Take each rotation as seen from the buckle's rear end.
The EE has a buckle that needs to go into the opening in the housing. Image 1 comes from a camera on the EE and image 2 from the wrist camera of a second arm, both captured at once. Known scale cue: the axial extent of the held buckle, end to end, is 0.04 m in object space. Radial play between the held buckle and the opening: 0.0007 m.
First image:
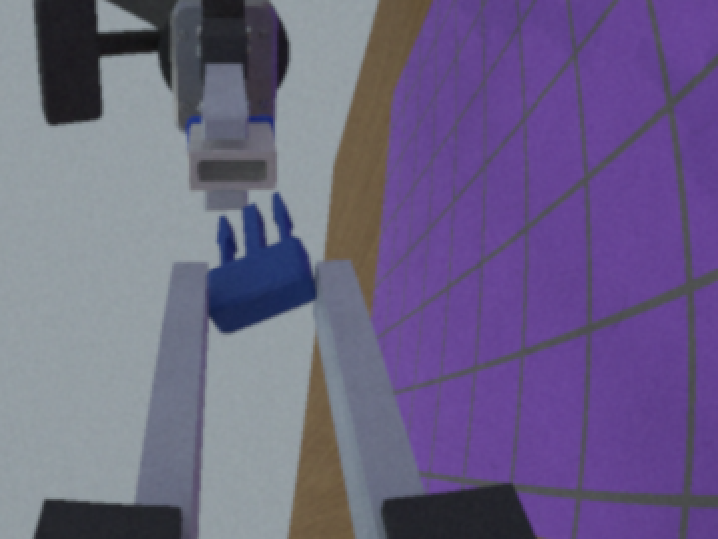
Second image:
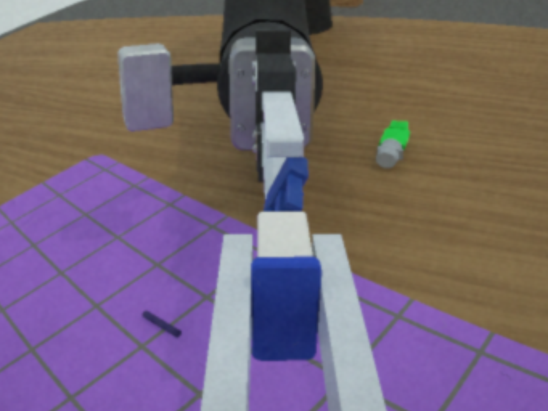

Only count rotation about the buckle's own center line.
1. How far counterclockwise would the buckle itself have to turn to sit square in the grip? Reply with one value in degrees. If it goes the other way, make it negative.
-25
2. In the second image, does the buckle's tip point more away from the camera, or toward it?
toward
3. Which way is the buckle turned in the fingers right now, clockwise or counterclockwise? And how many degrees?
counterclockwise, 25 degrees
